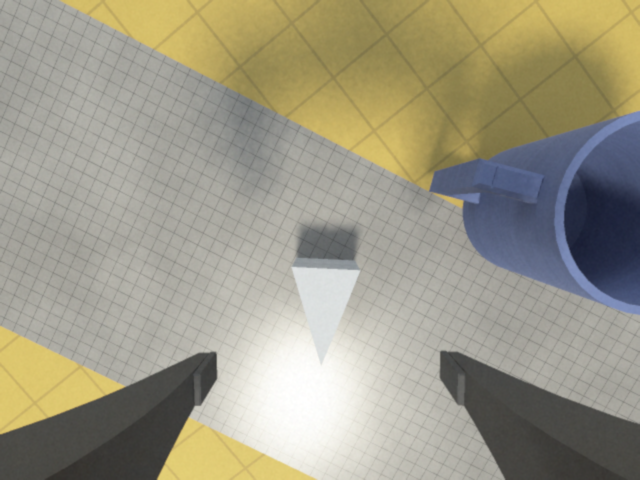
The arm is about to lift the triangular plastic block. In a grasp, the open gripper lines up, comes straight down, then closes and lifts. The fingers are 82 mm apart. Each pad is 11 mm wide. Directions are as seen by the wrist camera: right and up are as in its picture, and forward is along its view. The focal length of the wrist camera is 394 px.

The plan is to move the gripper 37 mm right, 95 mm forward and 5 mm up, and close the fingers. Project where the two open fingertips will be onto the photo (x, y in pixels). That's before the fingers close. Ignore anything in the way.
[317, 307] and [452, 307]

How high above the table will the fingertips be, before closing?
16 mm

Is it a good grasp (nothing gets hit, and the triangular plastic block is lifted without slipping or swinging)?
No
